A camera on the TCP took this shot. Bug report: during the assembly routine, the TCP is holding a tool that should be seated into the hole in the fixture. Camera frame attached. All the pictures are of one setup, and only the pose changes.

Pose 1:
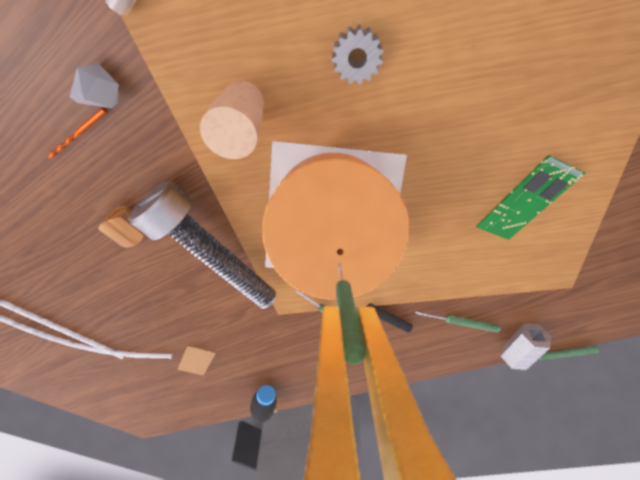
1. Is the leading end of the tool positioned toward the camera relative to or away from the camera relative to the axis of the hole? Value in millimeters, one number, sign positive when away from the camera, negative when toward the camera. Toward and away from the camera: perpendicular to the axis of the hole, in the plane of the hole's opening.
6.1
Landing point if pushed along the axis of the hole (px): x=339, y=262
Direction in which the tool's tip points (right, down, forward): [0.00, -0.26, 0.96]

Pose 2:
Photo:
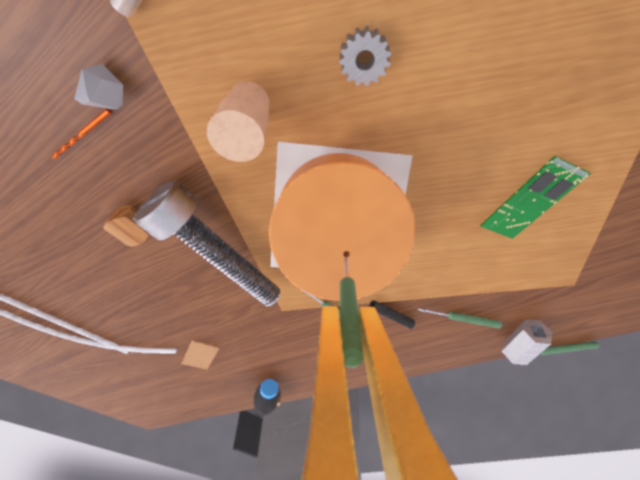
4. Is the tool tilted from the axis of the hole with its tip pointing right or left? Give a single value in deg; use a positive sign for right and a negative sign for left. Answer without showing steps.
3
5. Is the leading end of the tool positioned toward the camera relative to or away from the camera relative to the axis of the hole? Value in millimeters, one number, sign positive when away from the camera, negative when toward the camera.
1.2
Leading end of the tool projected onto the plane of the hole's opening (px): x=345, y=256
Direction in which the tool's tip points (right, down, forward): [0.05, -0.31, 0.95]

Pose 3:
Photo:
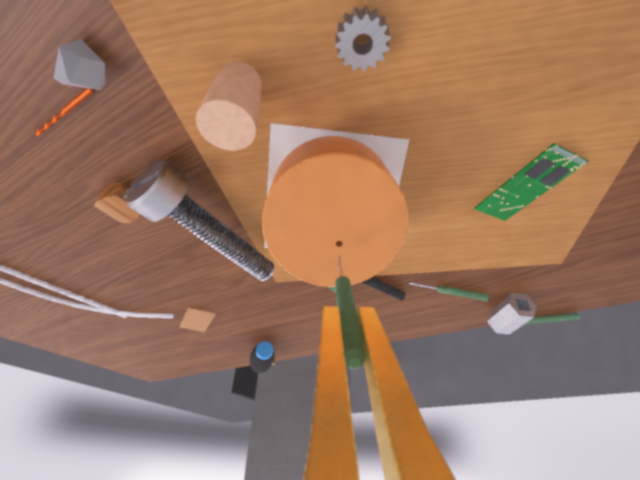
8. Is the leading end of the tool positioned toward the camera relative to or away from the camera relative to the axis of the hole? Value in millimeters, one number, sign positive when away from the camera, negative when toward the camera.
4.4
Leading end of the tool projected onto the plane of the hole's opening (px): x=338, y=250
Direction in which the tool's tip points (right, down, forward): [0.00, -0.33, 0.94]

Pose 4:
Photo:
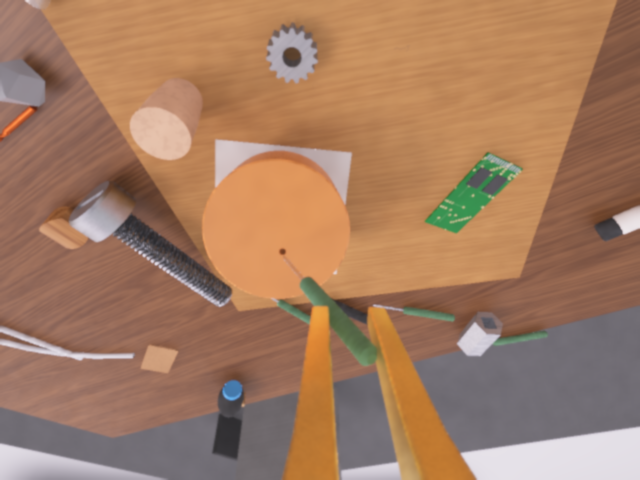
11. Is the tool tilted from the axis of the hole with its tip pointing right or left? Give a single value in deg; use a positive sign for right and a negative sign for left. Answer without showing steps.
-20
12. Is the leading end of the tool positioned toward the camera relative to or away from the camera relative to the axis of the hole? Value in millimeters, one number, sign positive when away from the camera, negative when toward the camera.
-0.1
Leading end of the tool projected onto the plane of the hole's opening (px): x=283, y=251
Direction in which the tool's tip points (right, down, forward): [-0.40, -0.33, 0.86]

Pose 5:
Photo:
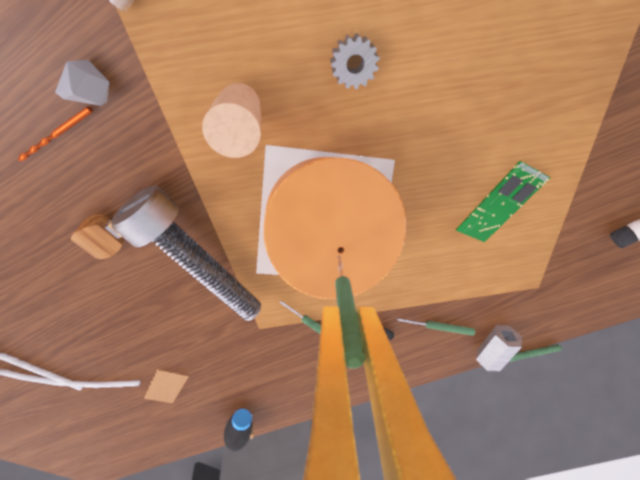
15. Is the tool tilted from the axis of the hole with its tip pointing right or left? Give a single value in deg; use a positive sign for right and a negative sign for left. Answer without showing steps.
7
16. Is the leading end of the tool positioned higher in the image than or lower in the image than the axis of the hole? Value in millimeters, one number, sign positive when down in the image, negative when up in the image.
2.2
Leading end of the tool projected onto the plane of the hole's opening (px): x=337, y=254
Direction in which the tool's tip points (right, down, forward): [0.00, -0.33, 0.94]

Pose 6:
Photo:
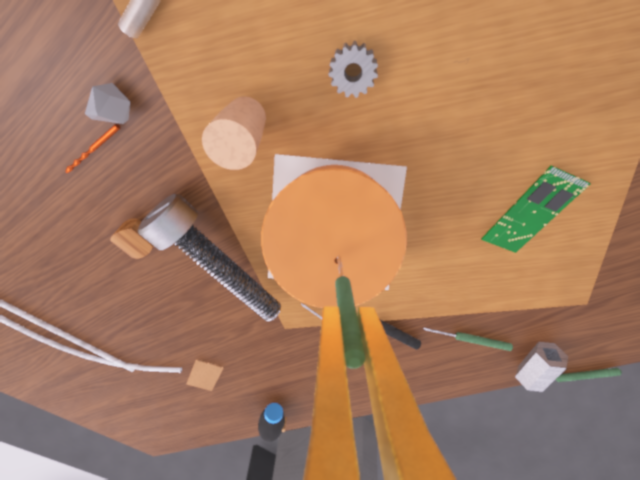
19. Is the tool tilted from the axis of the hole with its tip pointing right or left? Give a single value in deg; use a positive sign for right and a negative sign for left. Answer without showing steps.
-3
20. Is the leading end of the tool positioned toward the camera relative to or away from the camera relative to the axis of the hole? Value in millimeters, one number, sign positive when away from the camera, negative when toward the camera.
-3.2
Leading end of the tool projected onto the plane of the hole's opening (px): x=338, y=255
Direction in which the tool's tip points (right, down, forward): [0.00, -0.33, 0.94]

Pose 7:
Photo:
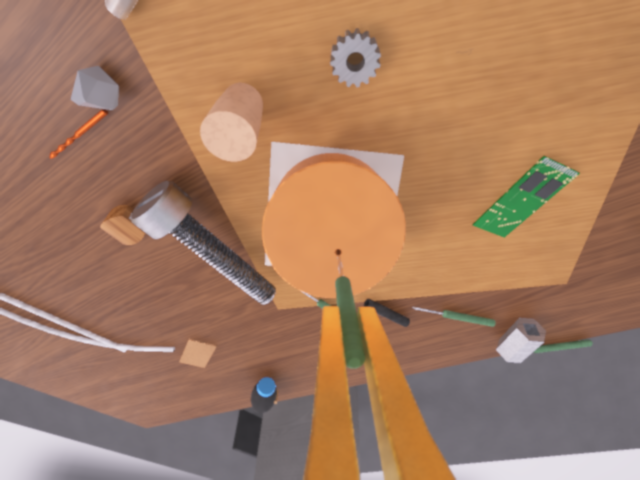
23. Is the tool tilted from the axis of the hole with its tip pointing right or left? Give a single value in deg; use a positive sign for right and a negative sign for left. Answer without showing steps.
0
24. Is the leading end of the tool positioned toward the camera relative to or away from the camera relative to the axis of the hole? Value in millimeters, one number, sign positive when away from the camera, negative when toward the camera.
0.0
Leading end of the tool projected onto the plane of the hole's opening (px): x=338, y=252
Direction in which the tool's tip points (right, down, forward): [0.00, -0.33, 0.94]

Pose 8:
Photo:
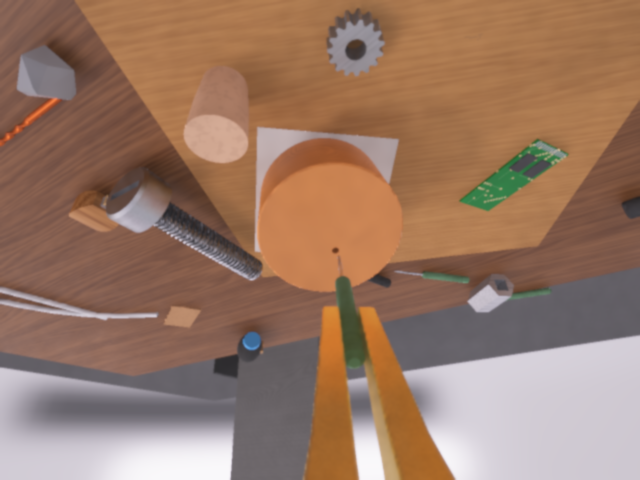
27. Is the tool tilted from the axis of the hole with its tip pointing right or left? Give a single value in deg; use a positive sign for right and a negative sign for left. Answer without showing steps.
3
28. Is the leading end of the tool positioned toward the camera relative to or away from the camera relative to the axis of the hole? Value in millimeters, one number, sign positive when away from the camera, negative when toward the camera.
1.3
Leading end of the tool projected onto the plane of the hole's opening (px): x=337, y=252
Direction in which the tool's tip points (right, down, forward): [0.00, -0.33, 0.94]
